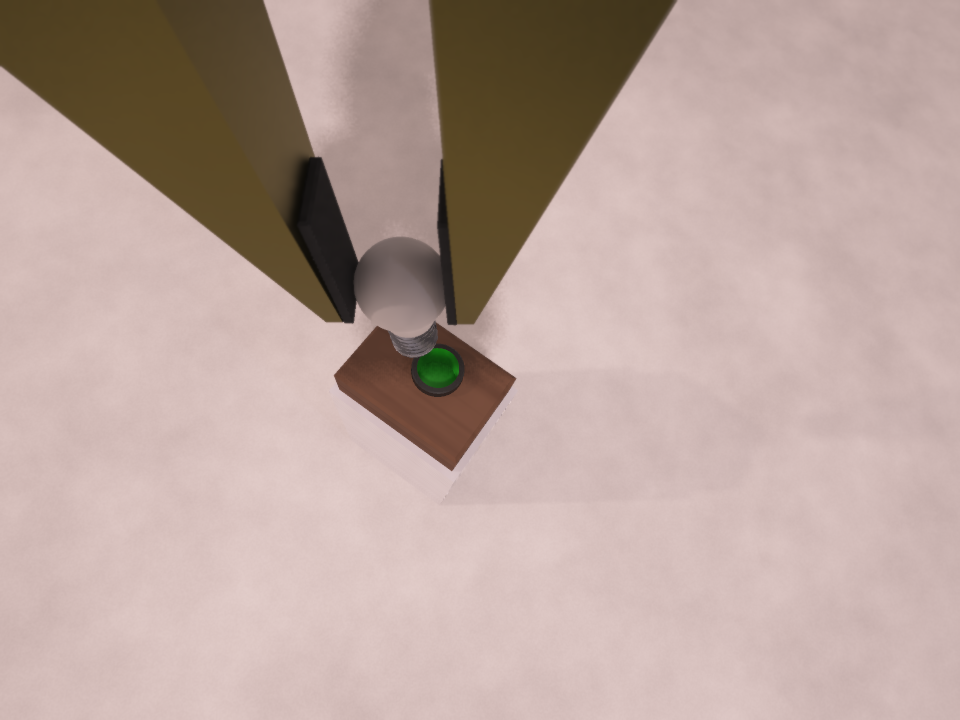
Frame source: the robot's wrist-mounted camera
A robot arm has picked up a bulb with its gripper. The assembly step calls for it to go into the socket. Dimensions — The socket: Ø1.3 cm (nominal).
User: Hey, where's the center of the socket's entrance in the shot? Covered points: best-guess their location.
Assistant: (438, 367)

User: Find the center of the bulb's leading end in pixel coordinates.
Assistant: (414, 337)

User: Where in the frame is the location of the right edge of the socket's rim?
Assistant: (459, 369)

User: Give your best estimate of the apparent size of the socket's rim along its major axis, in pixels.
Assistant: 42 px

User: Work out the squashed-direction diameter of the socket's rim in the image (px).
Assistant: 39 px

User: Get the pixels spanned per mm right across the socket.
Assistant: 3.3

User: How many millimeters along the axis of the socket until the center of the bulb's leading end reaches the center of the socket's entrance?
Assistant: 29.6 mm

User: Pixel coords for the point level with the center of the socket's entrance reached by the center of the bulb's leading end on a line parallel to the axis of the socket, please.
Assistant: (413, 374)

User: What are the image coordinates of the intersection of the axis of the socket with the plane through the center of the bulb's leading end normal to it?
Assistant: (444, 329)

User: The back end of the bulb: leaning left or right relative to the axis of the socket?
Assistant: left

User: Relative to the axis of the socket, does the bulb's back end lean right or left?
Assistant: left

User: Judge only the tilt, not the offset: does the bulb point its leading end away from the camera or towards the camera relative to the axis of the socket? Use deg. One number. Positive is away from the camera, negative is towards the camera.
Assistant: -3

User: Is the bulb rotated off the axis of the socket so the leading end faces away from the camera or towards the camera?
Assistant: towards

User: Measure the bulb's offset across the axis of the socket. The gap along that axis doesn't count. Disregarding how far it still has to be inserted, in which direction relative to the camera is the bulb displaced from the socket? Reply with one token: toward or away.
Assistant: toward

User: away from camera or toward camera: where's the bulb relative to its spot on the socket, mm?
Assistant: toward camera, 3.1 mm
